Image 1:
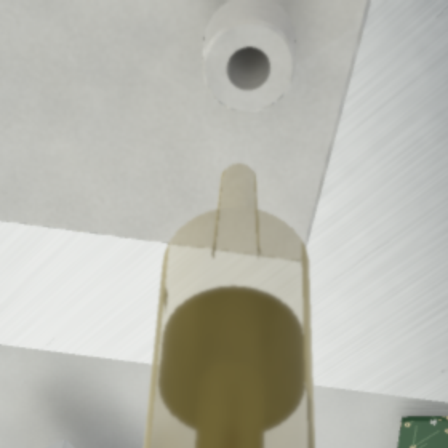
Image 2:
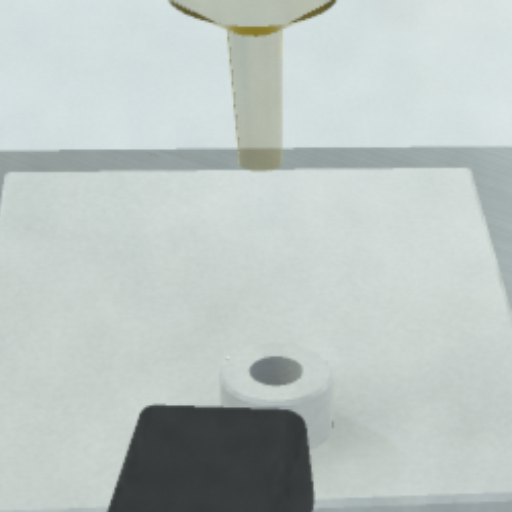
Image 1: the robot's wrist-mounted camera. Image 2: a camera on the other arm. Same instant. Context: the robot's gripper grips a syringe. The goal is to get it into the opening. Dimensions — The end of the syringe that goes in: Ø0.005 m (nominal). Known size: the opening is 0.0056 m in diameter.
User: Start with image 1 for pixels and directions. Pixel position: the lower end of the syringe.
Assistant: (238, 179)
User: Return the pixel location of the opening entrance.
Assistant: (248, 69)
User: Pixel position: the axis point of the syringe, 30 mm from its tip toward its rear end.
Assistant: (232, 362)
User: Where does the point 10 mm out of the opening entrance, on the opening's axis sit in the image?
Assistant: (246, 111)
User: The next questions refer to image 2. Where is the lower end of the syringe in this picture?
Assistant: (260, 162)
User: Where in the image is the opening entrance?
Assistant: (276, 370)
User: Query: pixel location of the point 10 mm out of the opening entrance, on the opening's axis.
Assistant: (274, 285)
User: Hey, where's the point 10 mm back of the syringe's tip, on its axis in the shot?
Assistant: (255, 60)
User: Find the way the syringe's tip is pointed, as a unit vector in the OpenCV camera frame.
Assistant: [-0.04, 0.75, 0.66]
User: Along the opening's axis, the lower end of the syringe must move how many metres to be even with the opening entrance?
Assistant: 0.0229 m
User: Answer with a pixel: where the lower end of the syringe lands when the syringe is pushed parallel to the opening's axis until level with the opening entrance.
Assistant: (266, 368)
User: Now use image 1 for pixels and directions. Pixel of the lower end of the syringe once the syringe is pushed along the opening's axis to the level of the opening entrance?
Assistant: (243, 76)
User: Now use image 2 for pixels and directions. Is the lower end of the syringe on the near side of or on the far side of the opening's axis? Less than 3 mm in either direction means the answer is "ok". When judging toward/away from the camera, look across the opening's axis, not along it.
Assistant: ok
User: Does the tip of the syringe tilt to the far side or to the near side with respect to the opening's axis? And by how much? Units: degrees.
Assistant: Far side, 1°
